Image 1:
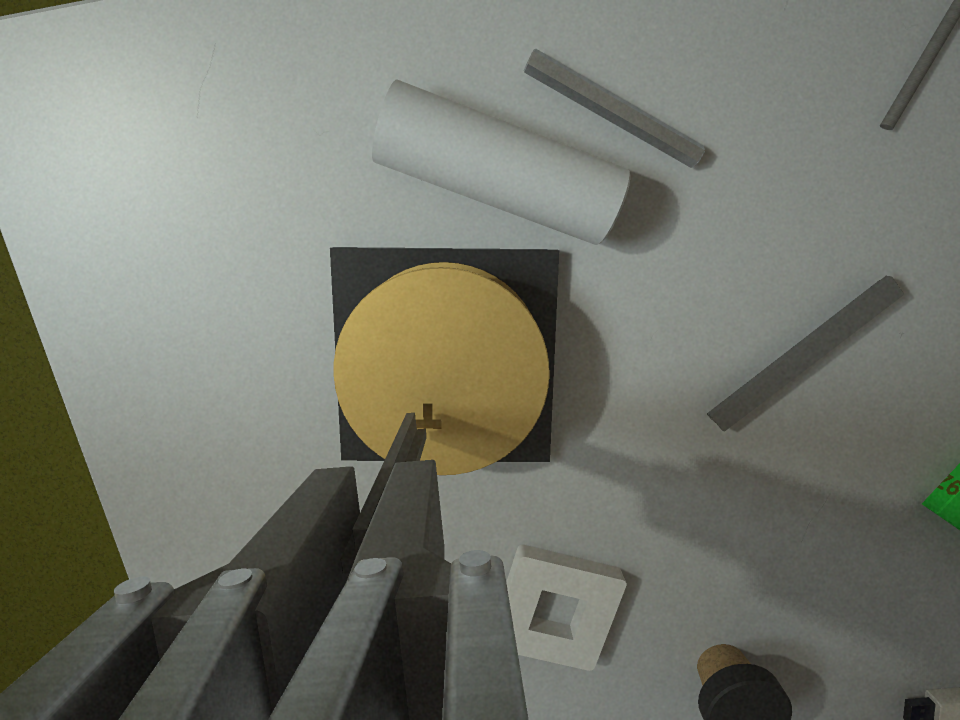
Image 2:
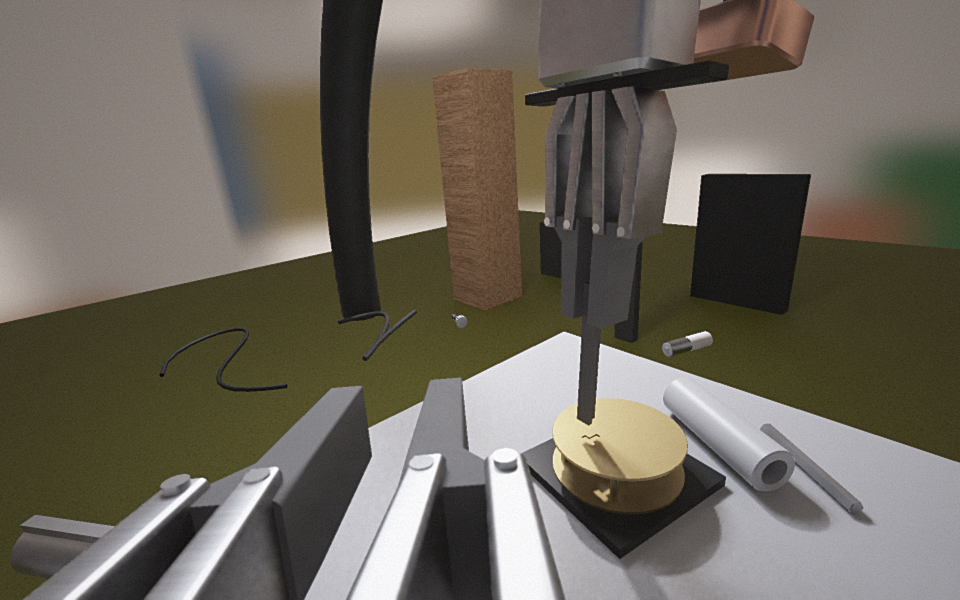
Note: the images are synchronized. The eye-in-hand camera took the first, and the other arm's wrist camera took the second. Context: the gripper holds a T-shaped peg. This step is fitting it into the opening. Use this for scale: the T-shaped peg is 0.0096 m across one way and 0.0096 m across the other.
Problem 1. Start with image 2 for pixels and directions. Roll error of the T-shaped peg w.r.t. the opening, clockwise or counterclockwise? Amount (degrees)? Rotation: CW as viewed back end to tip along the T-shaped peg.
5° counterclockwise
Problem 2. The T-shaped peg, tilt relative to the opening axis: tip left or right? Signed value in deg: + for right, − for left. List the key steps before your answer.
Tip at (587, 419)
50 mm back along its center line: (592, 345)
If it were straight, that would be at (588, 346)
The difference has a component of 4.1 px right
At about 1.77 px/mm, that's 4.1 / 1.77 = 2.3 mm
Its back end leans asin(2.3 / 50) = 3° that way, so its tip points left
=> -3
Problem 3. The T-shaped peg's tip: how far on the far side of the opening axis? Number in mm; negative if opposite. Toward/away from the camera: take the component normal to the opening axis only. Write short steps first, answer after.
Image 2: tip at (587, 419), opening at (592, 438)
Image 1: tip at (412, 425), opening at (427, 416)
Let g be the gap along the axis, d the offset away from image 2's camera, and s the offset to the right in image 2
s ≈ -3.2 mm
In image 2 it looks 10.4 mm out along the axis: 0.8 g + 0.6 d = 10.4
In image 1 it looks -4.7 mm across the axis (right is positive): -0.86 d + 0.51 s = -4.7
Solving: g = 10.3 mm, d = 3.6 mm
=> 3.6
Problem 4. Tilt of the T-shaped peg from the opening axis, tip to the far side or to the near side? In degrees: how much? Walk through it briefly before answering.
Tip at (587, 419)
50 mm back along its center line: (592, 345)
If it were straight, that would be at (588, 346)
The difference has a component of 1.9 px to the far side
At about 0.75 px/mm, that's 1.9 / 0.75 = 2.5 mm
Its back end leans asin(2.5 / 50) = 3° that way, so its tip points to the near side
=> 3° to the near side
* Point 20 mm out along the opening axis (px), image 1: (422, 436)
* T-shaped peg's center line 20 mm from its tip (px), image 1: (405, 443)
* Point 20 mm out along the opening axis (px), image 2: (593, 410)
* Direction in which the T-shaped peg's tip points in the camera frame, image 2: [0.02, 0.95, 0.30]
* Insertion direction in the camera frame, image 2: [0.07, 0.94, 0.34]
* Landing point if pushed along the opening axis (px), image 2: (587, 434)
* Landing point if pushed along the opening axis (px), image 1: (415, 415)
